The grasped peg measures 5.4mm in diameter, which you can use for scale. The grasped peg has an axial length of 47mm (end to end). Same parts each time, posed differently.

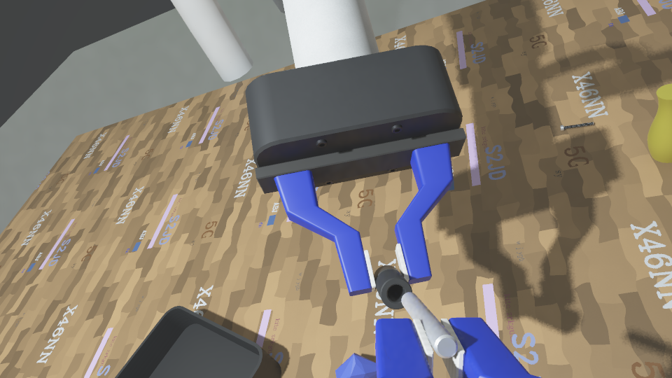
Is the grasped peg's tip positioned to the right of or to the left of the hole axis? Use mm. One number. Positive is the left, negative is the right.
0
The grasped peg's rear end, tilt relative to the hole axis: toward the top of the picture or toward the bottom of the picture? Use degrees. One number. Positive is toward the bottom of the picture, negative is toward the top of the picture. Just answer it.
-1.1
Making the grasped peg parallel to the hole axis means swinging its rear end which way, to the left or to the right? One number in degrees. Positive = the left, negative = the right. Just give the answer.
0.1
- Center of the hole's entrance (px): [396, 293]
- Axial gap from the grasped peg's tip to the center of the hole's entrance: 29 mm

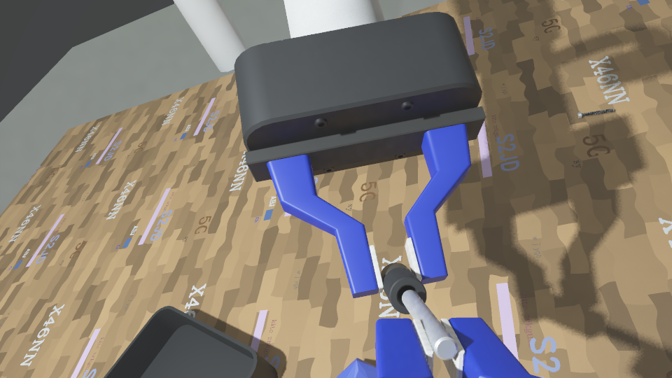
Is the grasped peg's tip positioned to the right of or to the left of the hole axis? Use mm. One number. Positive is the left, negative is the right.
0
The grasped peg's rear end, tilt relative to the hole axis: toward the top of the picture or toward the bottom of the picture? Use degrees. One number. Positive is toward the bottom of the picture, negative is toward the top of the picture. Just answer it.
0.0
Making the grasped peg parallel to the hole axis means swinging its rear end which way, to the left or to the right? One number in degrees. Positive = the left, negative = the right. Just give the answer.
0.0
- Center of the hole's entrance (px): [408, 296]
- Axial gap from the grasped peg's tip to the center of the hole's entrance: 3 mm

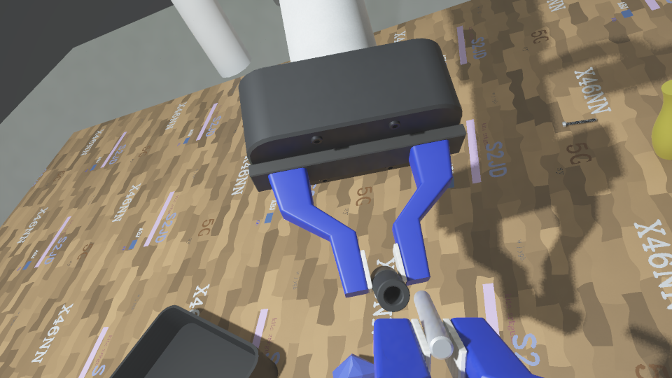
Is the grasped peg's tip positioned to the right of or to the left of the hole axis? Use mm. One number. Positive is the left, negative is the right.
-6
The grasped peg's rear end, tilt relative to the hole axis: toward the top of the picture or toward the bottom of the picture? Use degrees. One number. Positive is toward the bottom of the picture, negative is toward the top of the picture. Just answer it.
-0.3
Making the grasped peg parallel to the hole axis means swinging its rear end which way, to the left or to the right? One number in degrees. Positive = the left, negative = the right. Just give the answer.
-6.2
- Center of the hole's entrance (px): [393, 295]
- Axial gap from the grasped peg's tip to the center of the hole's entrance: 23 mm

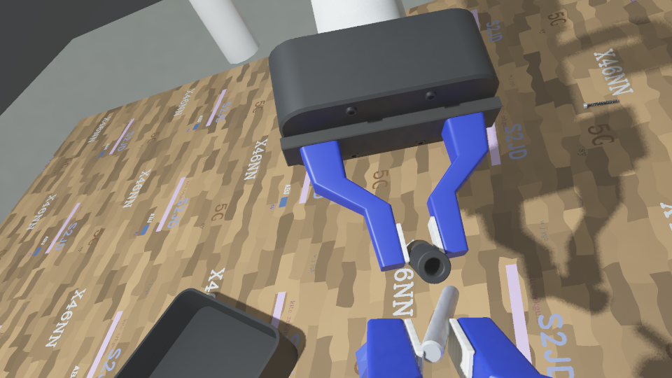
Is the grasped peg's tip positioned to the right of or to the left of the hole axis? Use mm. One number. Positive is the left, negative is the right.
0
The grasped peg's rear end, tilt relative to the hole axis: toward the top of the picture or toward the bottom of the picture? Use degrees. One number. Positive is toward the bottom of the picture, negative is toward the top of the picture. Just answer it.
3.0
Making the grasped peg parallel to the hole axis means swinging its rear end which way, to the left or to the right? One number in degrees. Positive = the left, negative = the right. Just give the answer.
-20.3
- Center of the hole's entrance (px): [434, 267]
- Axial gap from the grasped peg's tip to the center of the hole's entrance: 21 mm

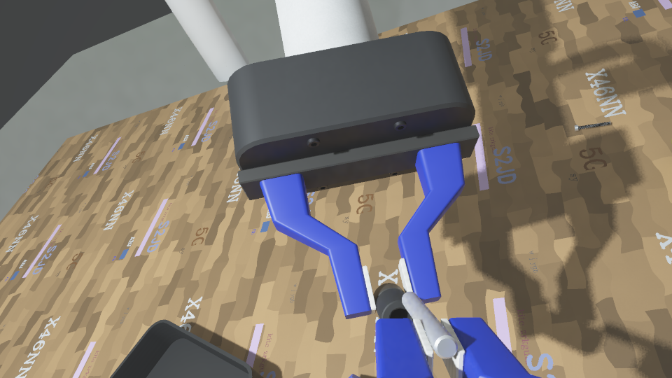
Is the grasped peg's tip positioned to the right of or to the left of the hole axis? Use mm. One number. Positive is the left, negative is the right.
-3
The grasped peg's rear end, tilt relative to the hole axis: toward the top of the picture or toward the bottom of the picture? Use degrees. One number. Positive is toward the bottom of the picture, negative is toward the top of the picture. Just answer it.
-0.2
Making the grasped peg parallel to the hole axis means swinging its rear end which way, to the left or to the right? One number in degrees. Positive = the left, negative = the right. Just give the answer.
0.0
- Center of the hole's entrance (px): [400, 319]
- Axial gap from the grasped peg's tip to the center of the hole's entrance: 1 mm

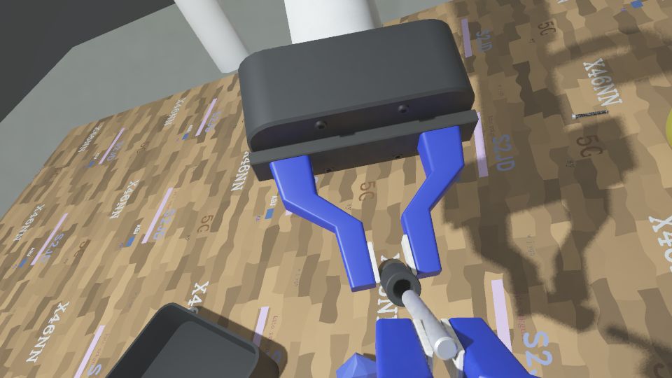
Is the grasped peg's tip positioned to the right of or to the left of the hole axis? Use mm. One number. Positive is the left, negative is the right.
0
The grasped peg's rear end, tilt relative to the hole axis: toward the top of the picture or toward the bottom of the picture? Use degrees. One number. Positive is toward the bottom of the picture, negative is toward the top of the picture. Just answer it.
0.0
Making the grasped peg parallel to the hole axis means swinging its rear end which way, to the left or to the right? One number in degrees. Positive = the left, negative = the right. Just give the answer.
0.0
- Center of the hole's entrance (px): [403, 289]
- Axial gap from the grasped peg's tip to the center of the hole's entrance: 12 mm

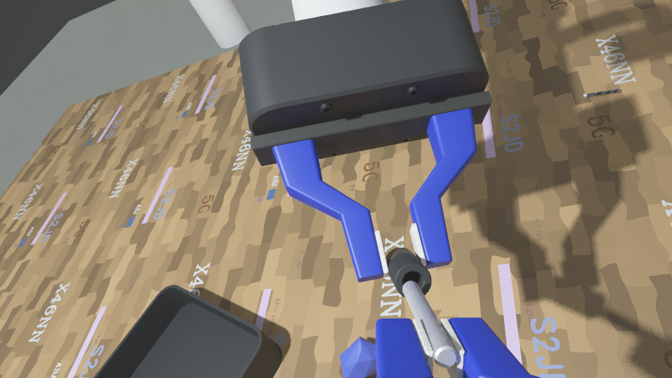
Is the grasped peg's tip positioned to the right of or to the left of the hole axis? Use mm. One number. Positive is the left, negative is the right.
2
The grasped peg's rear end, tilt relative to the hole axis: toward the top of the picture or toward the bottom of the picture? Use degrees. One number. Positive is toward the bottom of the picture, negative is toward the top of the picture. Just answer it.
3.5
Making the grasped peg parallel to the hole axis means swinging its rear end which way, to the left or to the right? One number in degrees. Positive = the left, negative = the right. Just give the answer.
-0.1
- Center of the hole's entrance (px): [413, 281]
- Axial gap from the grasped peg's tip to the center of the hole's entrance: 5 mm

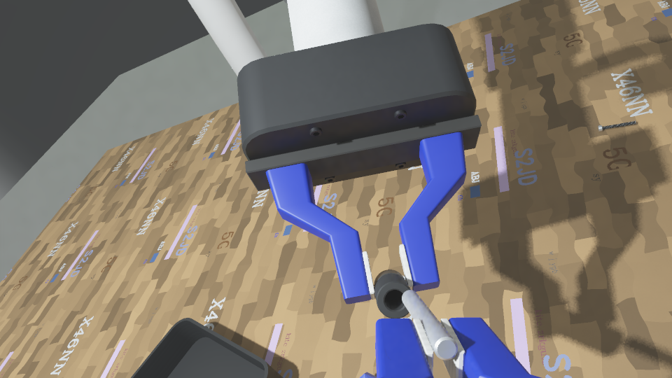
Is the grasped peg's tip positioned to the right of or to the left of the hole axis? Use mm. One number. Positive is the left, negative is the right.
-4
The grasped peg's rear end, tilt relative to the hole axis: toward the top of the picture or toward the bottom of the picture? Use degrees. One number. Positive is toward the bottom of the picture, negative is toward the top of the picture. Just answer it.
2.7
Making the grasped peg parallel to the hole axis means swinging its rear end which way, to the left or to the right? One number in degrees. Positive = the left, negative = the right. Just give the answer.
4.3
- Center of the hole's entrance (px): [395, 300]
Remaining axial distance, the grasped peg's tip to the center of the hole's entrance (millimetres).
Can't tell exactly when looking along the axis: roughly 0 to 16 mm. A look from the side would settle it.
